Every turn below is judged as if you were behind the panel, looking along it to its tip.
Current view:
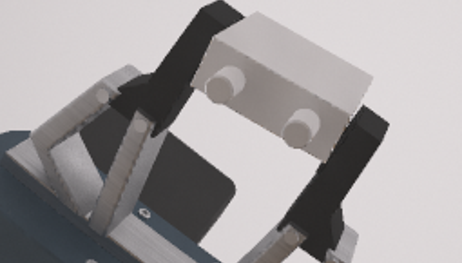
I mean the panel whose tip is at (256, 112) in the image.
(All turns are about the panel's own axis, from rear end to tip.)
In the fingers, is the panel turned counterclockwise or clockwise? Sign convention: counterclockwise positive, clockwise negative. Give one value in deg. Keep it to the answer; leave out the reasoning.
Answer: -7
